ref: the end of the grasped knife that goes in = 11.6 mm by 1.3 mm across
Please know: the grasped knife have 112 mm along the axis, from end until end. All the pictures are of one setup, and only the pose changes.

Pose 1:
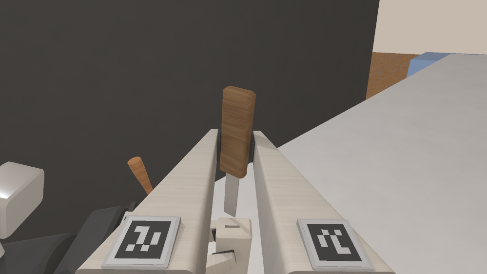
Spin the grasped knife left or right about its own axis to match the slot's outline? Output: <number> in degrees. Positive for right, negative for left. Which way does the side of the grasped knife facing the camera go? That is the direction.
32

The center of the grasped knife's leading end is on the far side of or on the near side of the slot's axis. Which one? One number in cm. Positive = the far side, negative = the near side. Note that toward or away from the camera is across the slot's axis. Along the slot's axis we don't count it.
1.0

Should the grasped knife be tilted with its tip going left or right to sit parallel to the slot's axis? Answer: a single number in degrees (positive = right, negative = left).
1

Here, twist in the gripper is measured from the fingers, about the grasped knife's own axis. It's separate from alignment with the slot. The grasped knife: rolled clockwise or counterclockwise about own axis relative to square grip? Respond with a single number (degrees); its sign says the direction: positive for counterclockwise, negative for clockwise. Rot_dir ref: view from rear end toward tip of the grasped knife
-32
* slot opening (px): [232, 226]
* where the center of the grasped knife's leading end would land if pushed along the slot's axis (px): [229, 216]

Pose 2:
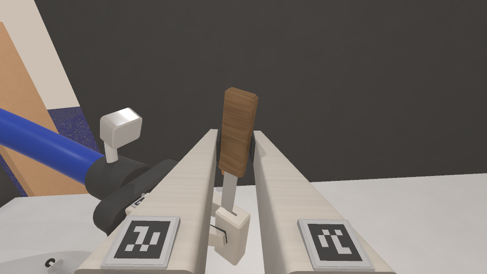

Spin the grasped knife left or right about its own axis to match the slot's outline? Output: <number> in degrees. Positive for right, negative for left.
-7

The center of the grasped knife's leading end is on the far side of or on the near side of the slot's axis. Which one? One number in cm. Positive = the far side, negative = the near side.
-0.6

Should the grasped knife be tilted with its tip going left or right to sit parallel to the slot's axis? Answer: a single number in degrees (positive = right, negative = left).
2

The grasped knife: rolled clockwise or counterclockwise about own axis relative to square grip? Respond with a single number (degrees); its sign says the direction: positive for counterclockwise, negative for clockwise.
-29
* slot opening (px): [231, 212]
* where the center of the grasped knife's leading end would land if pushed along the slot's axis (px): [225, 217]
